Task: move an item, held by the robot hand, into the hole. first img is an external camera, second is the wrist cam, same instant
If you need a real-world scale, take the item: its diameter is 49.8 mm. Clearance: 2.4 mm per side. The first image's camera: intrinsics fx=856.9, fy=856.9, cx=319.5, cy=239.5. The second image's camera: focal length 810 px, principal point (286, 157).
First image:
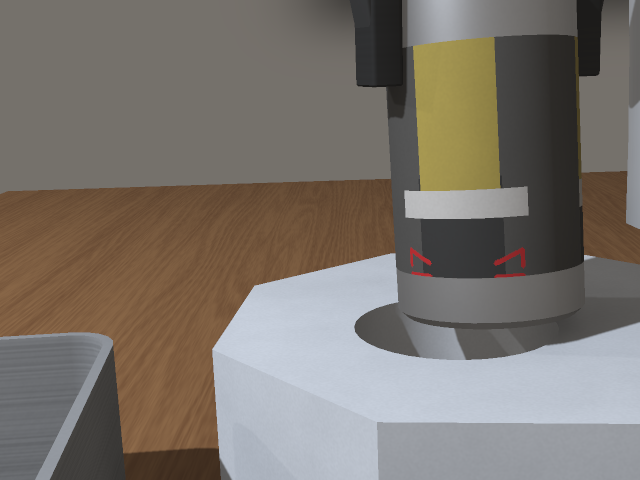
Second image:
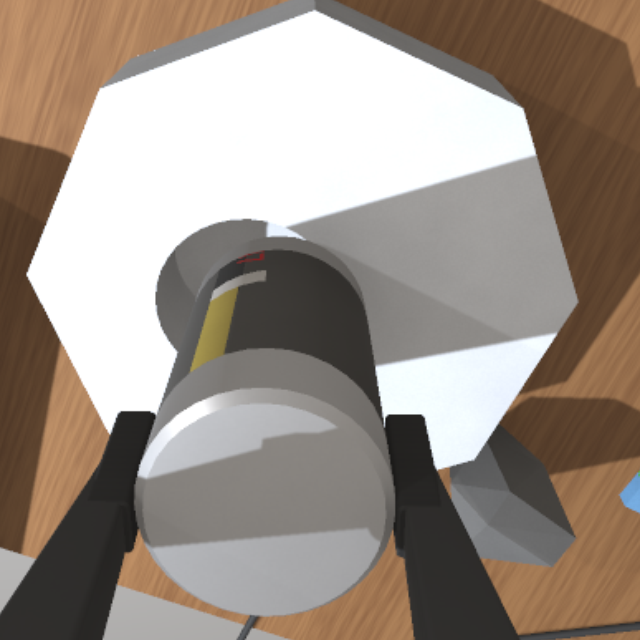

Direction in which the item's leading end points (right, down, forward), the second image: [0.03, -0.24, 0.97]

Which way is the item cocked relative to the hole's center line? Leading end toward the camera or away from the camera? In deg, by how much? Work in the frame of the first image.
5° toward
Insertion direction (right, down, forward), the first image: [0.04, 0.98, 0.21]
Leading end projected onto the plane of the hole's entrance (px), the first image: (490, 321)
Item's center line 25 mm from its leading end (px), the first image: (486, 218)
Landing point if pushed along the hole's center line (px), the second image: (280, 308)
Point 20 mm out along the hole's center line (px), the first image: (454, 253)
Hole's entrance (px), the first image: (454, 325)

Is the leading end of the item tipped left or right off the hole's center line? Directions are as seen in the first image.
Right
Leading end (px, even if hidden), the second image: (280, 314)
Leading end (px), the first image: (490, 309)
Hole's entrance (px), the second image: (246, 303)
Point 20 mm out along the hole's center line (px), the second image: (241, 340)
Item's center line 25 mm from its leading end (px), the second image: (277, 354)

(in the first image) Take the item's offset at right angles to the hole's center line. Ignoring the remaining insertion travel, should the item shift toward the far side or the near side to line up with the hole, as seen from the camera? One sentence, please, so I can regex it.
It should shift toward the near side.

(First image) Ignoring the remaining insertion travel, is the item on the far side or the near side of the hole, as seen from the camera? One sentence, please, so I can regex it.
It is on the far side.

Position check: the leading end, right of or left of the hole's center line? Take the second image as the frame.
Right
